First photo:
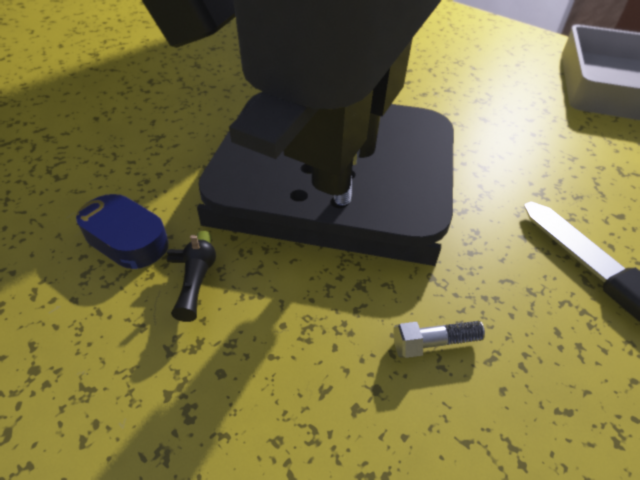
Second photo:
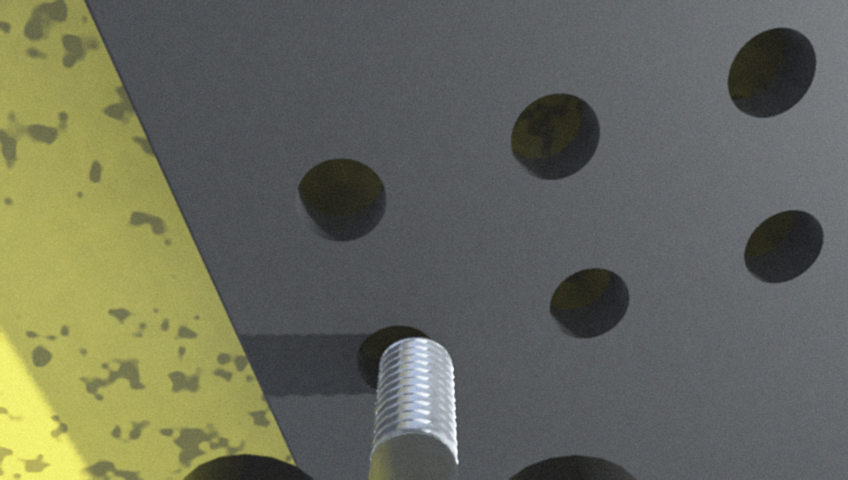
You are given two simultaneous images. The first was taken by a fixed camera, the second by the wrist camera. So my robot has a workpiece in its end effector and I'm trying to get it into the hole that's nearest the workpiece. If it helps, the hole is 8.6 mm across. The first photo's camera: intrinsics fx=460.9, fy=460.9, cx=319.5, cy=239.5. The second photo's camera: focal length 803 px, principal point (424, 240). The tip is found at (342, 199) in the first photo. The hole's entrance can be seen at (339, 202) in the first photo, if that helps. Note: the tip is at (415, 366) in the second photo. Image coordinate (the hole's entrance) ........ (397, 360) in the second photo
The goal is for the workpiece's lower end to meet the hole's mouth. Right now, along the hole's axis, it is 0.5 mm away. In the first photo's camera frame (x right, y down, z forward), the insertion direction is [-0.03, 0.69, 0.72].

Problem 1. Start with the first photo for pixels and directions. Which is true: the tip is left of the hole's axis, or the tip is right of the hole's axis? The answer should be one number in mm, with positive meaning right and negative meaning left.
1.3
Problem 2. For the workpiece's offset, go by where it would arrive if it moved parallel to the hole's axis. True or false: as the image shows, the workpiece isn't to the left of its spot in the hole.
True
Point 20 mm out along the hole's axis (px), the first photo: (342, 167)
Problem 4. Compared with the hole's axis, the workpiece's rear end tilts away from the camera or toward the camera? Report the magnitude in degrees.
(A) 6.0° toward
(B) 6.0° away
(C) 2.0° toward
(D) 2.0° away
A
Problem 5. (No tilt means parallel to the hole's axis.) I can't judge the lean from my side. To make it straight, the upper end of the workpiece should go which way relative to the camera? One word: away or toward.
away
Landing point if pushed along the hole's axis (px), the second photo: (415, 363)
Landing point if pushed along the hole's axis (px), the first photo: (342, 200)
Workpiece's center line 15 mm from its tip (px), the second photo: (413, 464)
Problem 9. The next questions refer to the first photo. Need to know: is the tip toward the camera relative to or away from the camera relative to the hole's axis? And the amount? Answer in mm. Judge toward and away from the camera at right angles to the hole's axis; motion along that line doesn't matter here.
Away, 1.6 mm
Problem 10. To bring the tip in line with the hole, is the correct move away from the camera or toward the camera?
Toward
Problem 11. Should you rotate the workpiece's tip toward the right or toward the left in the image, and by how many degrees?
Toward the left, 2.7°
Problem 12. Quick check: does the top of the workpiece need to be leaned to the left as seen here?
No.
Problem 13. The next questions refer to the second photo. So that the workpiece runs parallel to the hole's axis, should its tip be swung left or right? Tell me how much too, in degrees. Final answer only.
Left, 6.4°
